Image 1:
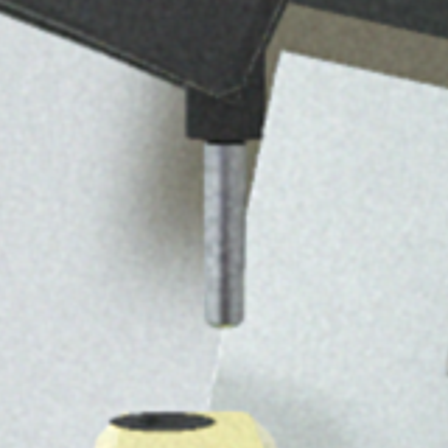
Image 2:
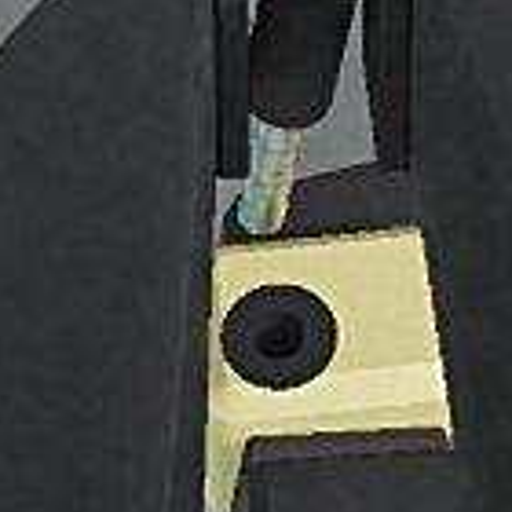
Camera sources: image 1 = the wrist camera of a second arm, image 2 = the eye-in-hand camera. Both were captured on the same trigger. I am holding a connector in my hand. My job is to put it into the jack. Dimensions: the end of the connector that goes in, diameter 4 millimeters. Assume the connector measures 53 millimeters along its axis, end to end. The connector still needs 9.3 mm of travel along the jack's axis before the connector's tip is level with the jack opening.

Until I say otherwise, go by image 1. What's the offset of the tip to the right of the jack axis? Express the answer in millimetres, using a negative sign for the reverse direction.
6.0

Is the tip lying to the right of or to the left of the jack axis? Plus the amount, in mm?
6.0 mm right

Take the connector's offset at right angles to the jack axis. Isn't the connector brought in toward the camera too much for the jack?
No

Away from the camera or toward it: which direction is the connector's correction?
Toward the camera.

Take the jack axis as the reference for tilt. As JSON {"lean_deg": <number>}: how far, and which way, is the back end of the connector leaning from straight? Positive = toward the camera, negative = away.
{"lean_deg": 8}
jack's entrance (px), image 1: x=162, y=421
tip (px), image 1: x=224, y=325
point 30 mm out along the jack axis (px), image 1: x=162, y=105
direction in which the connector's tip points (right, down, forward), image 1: [0.00, 0.95, 0.30]
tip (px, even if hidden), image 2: x=260, y=219
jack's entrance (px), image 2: x=279, y=335
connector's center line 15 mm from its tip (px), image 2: x=282, y=114
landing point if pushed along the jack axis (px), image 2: x=261, y=277
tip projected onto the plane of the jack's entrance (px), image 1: x=224, y=419
